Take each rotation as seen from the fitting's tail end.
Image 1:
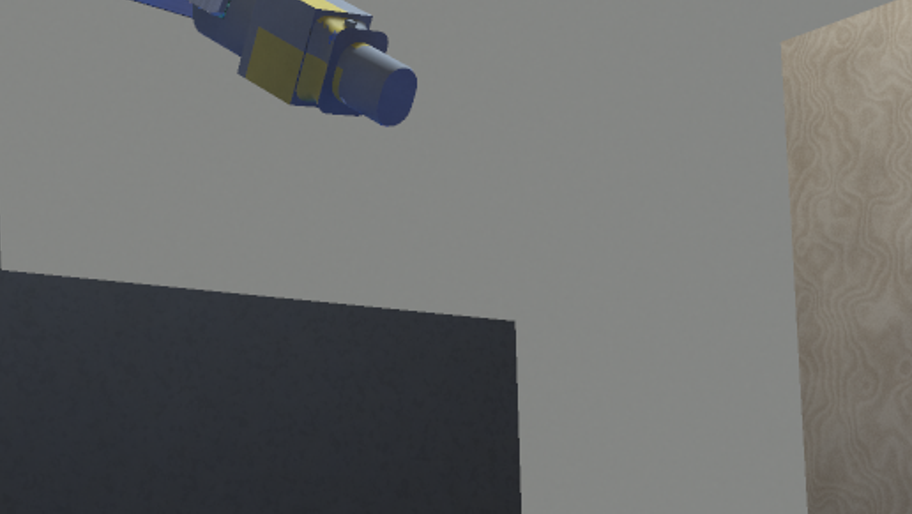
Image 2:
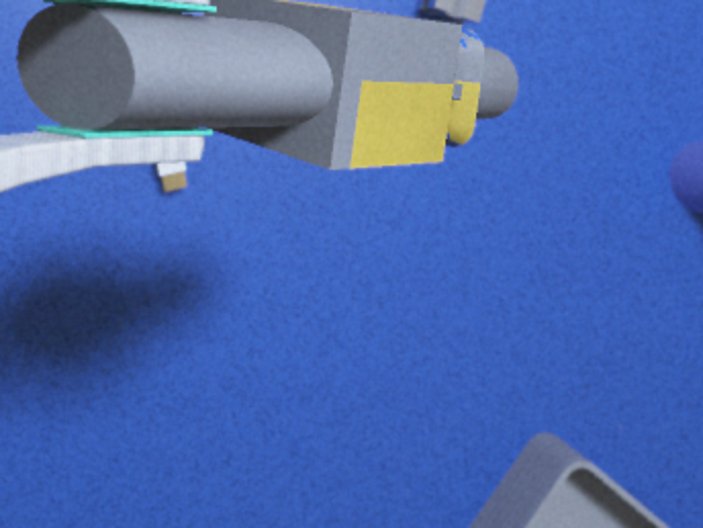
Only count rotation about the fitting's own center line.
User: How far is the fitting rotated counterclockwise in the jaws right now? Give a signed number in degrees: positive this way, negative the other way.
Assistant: -8
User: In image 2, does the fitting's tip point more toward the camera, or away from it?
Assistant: Away
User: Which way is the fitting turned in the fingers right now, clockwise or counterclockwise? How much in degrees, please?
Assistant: Clockwise, 8°
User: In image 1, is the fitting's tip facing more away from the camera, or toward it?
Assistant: Toward
